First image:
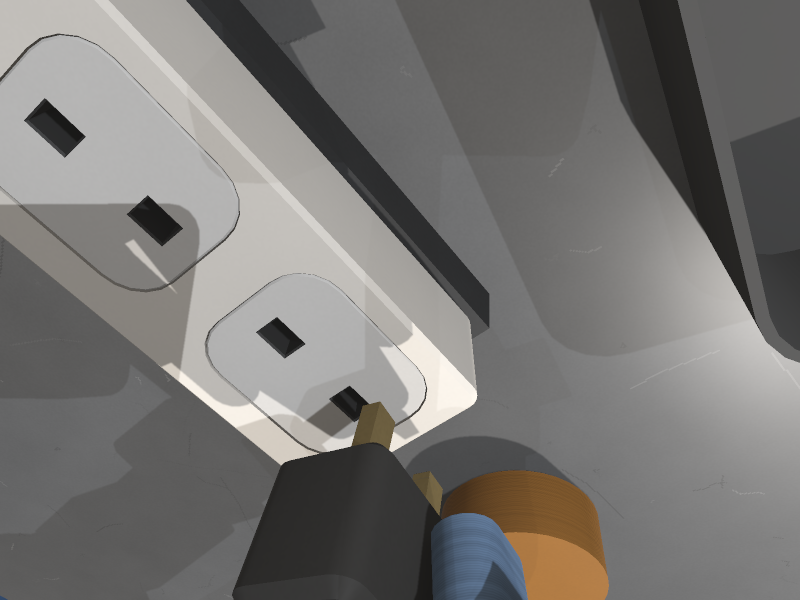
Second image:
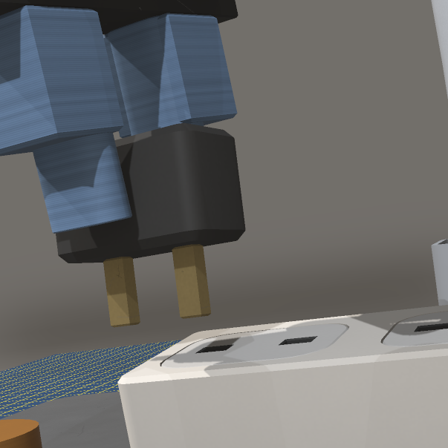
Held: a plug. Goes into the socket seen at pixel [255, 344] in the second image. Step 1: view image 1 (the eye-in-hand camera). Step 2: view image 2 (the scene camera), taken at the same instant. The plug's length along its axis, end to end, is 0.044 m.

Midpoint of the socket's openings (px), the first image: (317, 372)
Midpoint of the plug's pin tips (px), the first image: (405, 447)
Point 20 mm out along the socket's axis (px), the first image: (301, 438)
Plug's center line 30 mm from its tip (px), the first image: (377, 585)
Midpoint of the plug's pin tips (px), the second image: (159, 321)
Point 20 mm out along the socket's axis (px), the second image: (241, 265)
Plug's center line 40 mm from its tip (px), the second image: (140, 160)
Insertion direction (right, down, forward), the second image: [0.17, 0.98, 0.14]
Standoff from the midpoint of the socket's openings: 10 mm
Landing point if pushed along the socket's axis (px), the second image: (167, 359)
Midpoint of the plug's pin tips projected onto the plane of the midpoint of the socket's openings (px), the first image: (406, 416)

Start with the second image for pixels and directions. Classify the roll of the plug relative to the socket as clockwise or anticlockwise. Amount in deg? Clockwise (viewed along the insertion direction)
Clockwise, 12°

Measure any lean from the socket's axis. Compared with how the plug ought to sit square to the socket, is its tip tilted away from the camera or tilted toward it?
Toward it

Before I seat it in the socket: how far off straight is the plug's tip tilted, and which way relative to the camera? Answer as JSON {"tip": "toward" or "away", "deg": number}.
{"tip": "toward", "deg": 9}

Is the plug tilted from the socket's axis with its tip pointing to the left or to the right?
Left
